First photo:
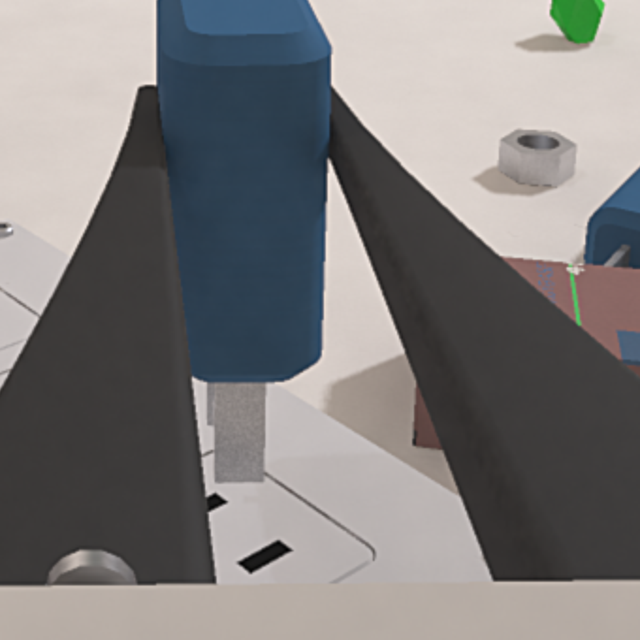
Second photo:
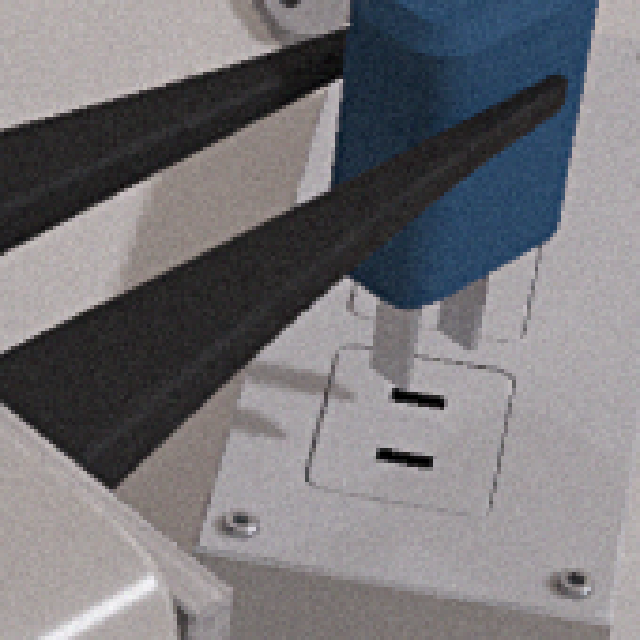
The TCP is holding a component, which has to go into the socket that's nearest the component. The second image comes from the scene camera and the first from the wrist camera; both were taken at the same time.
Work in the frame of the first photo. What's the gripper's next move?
Turn the component 37 degrees counterclockwise, as seen from its top. Then slide it straight in.
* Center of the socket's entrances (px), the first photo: (232, 531)
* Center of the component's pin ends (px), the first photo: (234, 451)
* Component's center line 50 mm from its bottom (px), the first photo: (238, 96)
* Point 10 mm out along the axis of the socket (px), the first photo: (232, 467)
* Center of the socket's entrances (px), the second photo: (411, 428)
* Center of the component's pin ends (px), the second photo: (423, 359)
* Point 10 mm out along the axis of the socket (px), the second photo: (419, 372)
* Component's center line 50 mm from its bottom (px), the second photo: (468, 50)
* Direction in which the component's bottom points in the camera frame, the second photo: [-0.02, 0.73, 0.68]
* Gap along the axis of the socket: 12.3 mm
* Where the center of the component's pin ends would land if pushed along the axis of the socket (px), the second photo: (413, 428)
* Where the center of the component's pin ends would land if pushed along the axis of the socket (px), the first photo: (233, 530)
